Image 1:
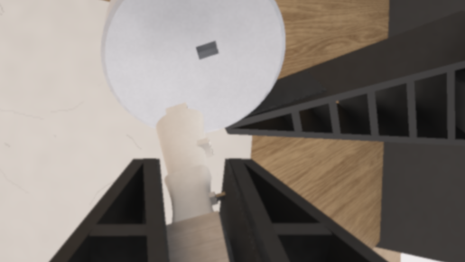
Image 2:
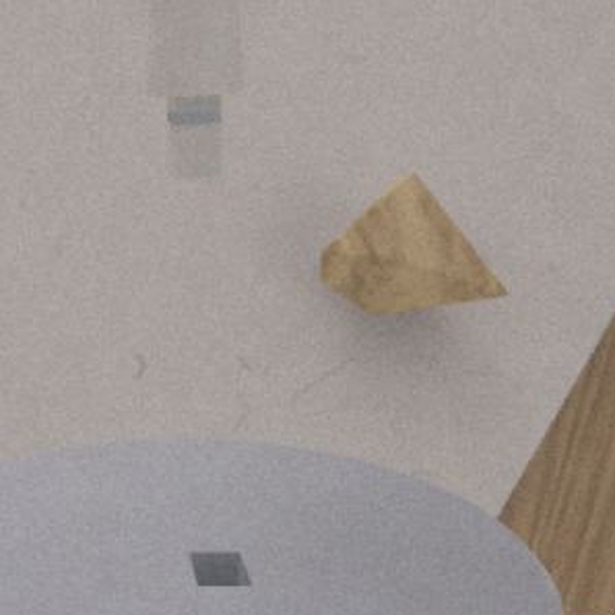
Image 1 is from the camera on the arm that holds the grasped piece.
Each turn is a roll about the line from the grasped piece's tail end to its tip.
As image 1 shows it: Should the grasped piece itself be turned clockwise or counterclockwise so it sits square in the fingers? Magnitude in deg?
Clockwise, 20 deg
